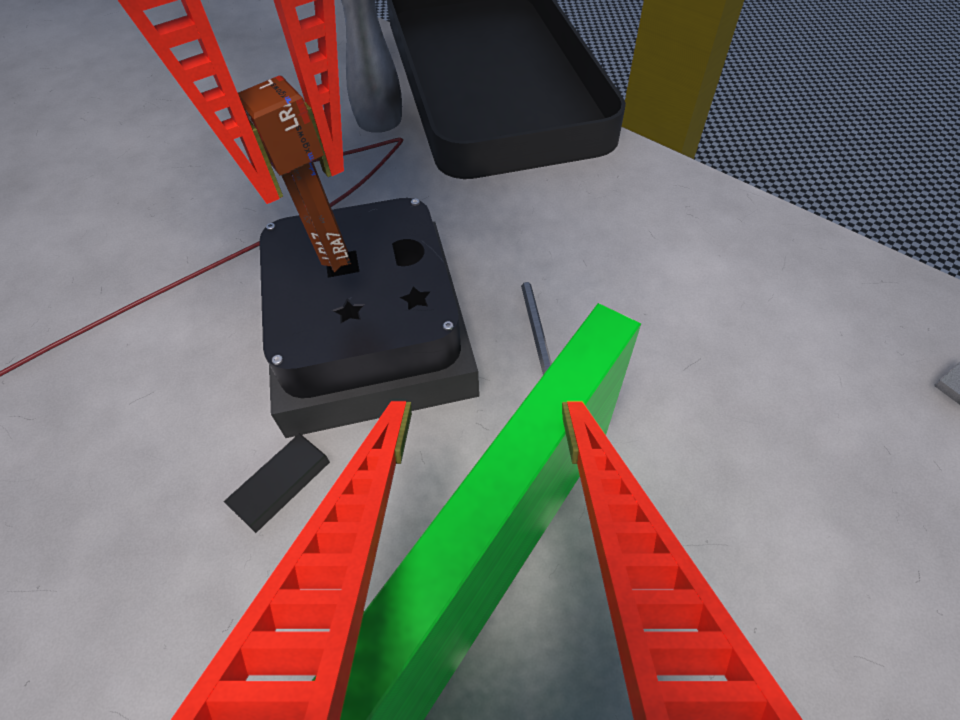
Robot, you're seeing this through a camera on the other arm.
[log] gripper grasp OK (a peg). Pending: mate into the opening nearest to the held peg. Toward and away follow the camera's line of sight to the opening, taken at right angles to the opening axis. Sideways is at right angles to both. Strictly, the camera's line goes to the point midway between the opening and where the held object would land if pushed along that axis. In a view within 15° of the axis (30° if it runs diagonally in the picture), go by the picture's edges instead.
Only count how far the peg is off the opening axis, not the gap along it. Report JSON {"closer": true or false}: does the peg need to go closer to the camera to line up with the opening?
{"closer": true}
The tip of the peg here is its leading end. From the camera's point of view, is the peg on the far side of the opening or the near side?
The far side
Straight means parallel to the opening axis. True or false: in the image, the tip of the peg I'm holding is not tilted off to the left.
True
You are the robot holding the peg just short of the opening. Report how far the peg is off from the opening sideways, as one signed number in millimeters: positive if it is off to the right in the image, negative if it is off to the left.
+1 mm
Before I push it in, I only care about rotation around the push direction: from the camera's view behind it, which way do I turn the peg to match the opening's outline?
Clockwise
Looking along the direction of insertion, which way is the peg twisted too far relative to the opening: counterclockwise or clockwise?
counterclockwise
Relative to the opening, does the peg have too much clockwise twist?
No.
